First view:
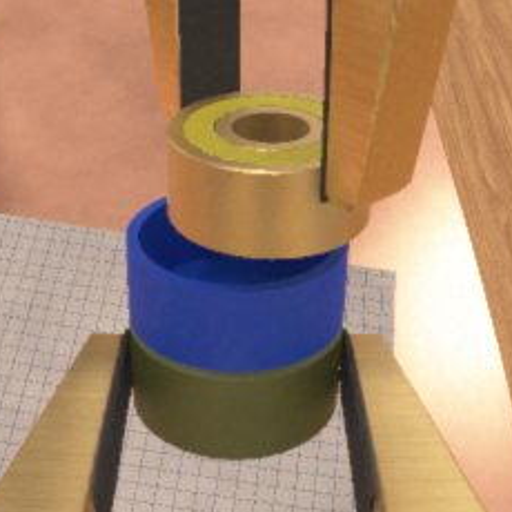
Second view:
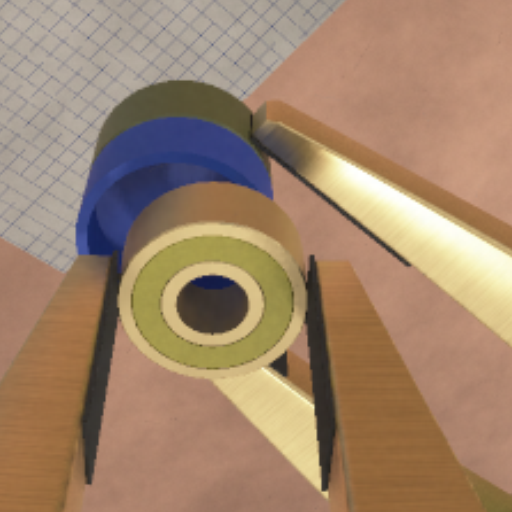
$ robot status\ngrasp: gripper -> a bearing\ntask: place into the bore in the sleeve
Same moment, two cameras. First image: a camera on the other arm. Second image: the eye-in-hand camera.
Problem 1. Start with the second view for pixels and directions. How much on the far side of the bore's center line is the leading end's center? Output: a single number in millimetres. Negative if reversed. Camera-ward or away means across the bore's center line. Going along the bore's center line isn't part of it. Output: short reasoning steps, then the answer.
The second view: leading end at [213, 261], bore at [175, 242]
The first view: leading end at [269, 207], bore at [237, 233]
Let g be the gap along the axis, d the offset away from the second view's camera, and s the offset to the right in the second view
s ≈ 6.6 mm
In the second view it looks 2.7 mm out along the axis: 0.52 g + 0.85 d - 0.03 s = 2.7
In the first view it looks 3.8 mm out along the axis: 0.88 g - 0.29 d - 0.38 s = 3.8
Solving: g = 6.9 mm, d = -0.8 mm
Answer: -0.8
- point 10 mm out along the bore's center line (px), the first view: [237, 175]
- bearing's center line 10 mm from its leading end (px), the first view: [270, 146]
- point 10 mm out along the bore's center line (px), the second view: [172, 273]
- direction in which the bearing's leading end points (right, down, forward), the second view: [0.05, -0.38, 0.92]
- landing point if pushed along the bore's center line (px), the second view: [213, 240]
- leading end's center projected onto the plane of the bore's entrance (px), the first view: [267, 248]
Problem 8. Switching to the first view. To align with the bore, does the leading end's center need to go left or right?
left
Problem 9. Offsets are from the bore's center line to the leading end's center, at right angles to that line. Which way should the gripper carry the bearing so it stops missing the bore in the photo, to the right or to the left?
It should carry it to the left.
